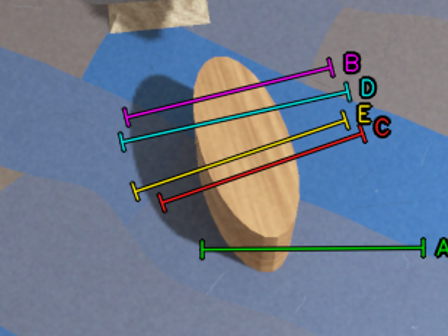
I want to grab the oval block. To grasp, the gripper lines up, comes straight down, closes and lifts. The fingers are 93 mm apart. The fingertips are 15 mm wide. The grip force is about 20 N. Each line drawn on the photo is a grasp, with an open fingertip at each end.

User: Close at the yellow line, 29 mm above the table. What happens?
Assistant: It's held firmly, and lifts cleanly.
